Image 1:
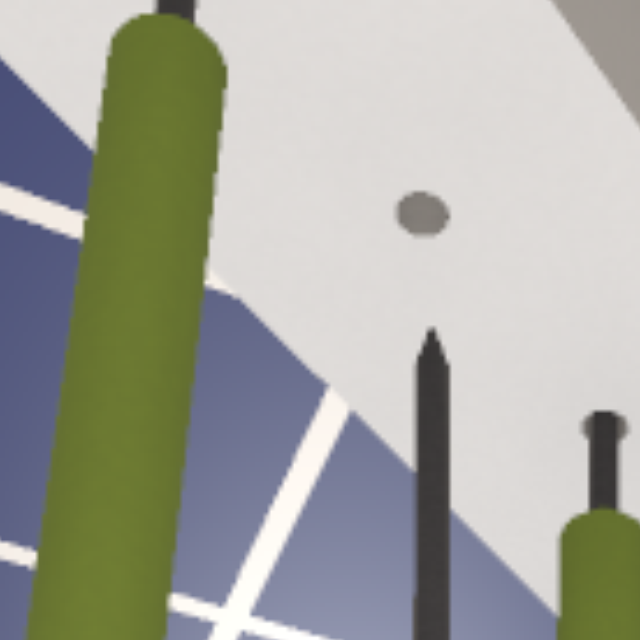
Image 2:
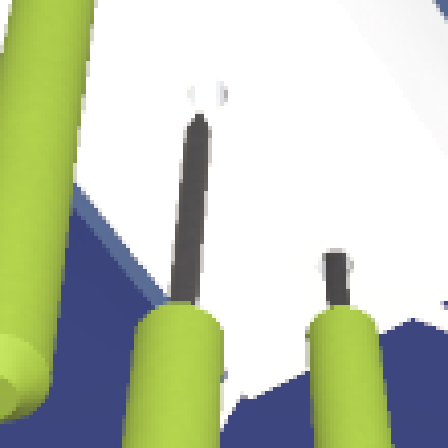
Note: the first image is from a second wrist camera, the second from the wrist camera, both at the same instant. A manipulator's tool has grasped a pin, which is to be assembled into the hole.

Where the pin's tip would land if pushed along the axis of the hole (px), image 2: (200,70)
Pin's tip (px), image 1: (432,328)
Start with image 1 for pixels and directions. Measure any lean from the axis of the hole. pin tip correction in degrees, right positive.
2
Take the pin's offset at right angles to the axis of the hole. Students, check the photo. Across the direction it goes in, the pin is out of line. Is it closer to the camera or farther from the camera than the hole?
Farther
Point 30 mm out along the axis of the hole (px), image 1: (400,600)
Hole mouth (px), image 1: (422,214)
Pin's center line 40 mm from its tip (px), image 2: (171,441)
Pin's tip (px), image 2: (199,113)
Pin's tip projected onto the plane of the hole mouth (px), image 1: (436,245)
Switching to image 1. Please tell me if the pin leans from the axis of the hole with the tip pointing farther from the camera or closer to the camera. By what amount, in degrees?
0 degrees
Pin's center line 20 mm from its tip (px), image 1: (431,584)
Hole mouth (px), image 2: (208,94)
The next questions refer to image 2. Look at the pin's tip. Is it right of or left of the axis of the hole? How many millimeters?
Left, 0.7 mm
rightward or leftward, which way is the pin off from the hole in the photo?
leftward
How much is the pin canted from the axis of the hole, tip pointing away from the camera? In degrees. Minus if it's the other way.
0
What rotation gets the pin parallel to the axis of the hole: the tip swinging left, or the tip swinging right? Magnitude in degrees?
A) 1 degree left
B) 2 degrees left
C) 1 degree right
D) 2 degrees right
B
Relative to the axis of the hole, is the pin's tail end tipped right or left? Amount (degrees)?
Left, 2 degrees
